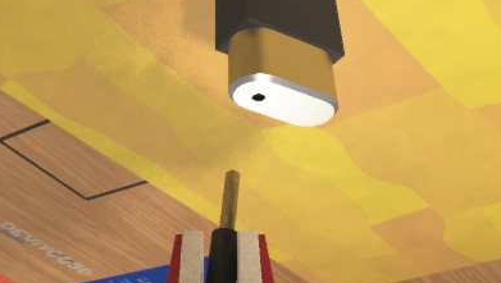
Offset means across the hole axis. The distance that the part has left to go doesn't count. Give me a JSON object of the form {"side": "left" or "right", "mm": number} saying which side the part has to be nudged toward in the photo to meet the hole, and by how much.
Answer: {"side": "right", "mm": 8.1}

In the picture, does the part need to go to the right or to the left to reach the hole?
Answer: It needs to go to the right.

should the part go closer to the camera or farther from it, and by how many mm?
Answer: farther from the camera, 5.3 mm

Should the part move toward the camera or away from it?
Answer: away

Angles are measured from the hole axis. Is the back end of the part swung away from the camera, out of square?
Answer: No

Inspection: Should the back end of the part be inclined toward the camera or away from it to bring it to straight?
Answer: The back end should be inclined 5° away from the camera.

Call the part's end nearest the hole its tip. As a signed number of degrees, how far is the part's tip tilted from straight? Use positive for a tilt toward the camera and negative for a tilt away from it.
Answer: -5°

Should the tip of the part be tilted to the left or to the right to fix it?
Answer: The tip should be tilted to the left.
